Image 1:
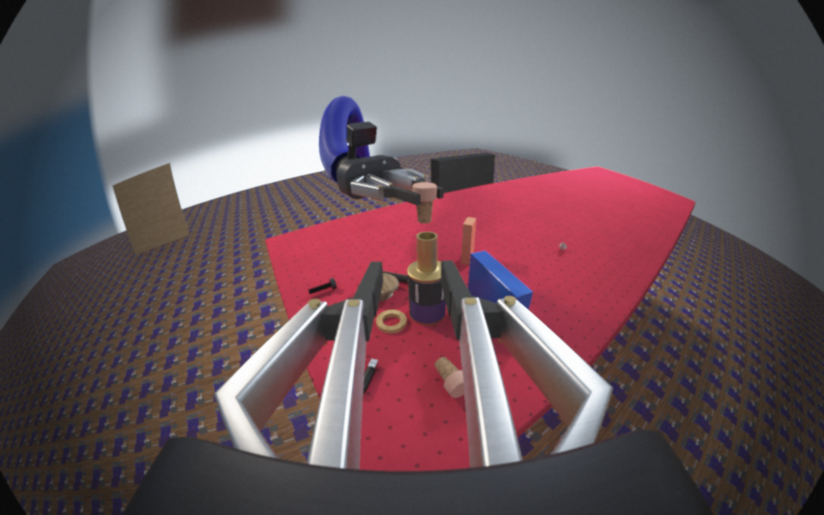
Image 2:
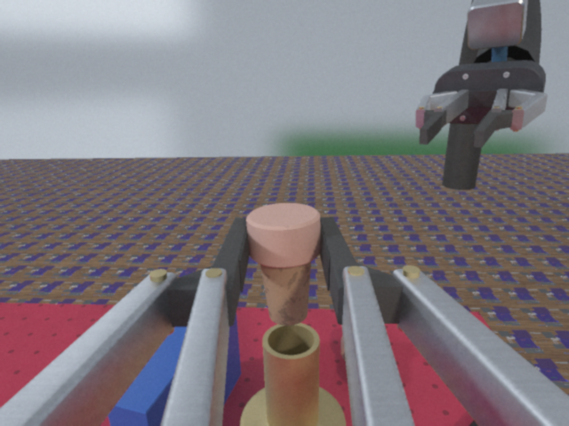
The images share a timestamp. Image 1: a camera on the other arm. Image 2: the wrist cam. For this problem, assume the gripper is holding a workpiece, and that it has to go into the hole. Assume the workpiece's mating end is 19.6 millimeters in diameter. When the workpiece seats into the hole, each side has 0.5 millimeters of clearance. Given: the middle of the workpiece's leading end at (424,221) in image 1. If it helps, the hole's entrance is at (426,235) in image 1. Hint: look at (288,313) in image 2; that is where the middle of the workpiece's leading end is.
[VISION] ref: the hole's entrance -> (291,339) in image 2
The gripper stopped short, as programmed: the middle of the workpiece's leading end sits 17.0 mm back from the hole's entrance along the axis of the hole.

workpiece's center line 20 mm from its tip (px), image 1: (424,205)
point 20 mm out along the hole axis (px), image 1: (426,220)
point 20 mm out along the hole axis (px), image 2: (290,300)
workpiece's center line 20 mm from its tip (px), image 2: (286,270)
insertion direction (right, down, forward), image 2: [0.02, 0.94, 0.33]
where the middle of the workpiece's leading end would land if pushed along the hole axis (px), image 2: (289,347)
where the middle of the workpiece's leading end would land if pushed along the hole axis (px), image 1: (424,234)

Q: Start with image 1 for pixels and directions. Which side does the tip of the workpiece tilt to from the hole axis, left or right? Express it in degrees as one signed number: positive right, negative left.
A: -1

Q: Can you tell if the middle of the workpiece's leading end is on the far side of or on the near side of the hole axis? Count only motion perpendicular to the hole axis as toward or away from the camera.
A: far side

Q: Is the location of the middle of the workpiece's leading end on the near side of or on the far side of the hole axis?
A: far side

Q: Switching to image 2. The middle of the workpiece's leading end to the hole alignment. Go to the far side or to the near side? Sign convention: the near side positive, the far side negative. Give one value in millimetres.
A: -5.5

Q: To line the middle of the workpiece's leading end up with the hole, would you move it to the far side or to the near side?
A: far side

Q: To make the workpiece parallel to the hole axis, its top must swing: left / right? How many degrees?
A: 1° right

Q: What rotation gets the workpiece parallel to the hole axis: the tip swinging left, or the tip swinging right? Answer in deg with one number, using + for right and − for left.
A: -1
